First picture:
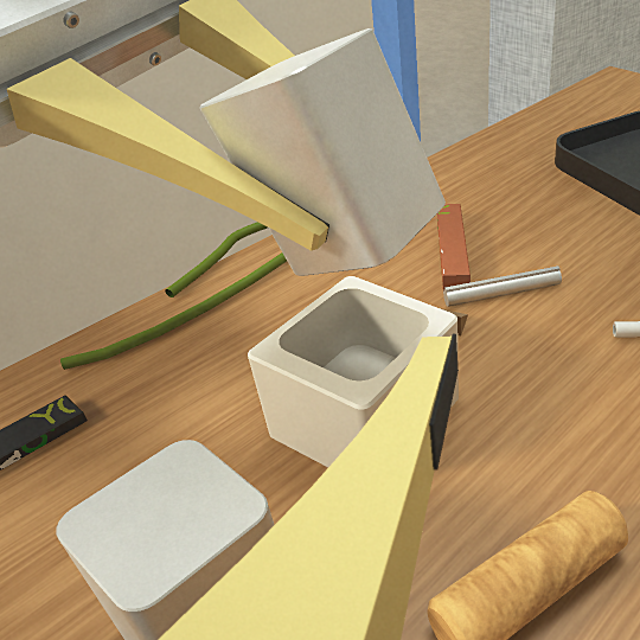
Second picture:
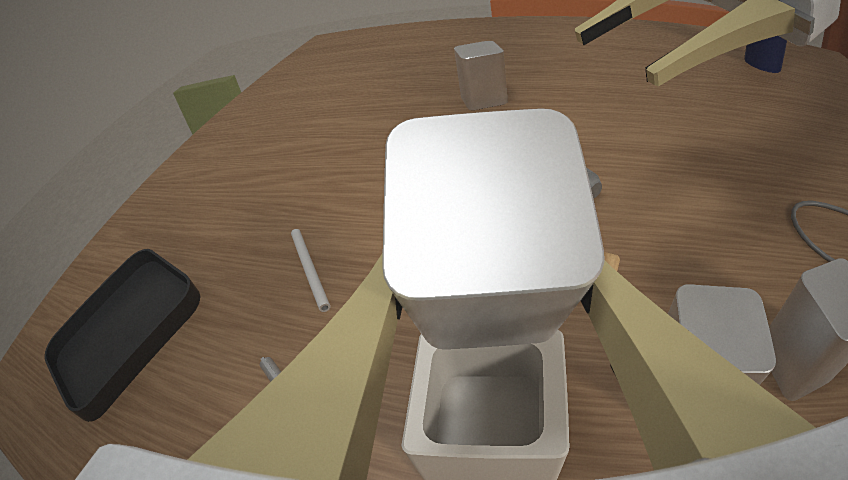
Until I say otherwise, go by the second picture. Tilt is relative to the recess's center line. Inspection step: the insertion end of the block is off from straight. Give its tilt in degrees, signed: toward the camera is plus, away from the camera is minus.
-23°

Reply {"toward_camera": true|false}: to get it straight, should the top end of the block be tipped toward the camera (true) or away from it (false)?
{"toward_camera": false}

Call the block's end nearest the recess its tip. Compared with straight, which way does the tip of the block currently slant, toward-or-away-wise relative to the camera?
Away from the camera

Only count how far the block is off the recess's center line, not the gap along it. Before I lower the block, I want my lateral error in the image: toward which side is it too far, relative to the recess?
The right.

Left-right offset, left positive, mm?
-5.1 mm

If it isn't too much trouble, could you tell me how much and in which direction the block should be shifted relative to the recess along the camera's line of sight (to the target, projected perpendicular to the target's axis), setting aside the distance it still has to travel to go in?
16.3 mm toward the camera

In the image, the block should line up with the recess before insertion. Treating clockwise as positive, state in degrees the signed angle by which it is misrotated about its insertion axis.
-5°

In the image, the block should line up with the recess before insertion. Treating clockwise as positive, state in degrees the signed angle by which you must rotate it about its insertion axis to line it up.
+5°

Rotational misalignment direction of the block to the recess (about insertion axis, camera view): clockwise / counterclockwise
counterclockwise
